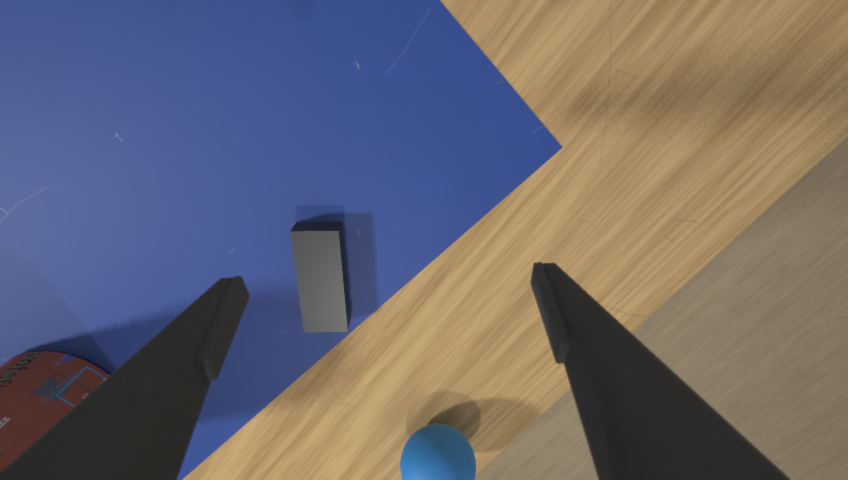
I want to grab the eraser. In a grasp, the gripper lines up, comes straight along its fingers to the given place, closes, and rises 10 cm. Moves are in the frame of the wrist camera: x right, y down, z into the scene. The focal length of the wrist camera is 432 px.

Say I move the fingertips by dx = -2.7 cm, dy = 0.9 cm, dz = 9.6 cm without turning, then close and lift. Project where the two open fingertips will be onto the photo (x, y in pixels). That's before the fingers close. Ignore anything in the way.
(271, 282) and (430, 275)

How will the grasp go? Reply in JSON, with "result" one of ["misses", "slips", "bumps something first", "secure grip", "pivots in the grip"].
{"result": "secure grip"}
